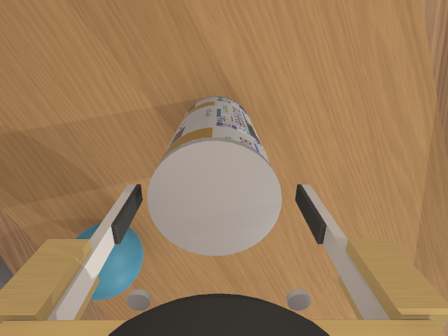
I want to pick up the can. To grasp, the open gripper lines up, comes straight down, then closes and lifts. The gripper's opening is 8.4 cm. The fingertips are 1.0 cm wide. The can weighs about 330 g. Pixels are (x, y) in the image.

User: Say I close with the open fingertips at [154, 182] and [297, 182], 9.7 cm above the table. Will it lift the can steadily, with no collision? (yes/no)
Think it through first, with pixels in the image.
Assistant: Way in: clear.
The fingers overlap it by 2.5 cm from their tips.
Width at the pads: 6.6 cm
Once gripped, the pads press on it head-on.
Weight: about 330 g
Center of mass: [216, 156], 0.2 cm horizontally from the middle of where it's gripped
The pads can hold that.
Answer: yes
